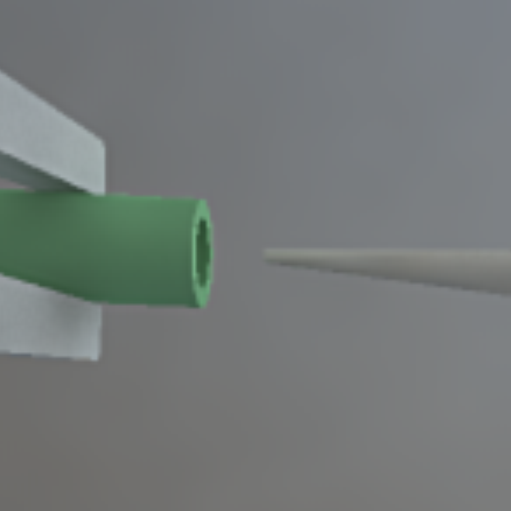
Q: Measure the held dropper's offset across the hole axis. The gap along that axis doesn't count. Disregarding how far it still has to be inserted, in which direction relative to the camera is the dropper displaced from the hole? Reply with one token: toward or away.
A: away

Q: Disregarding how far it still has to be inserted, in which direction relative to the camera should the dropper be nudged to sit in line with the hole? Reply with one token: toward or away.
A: toward
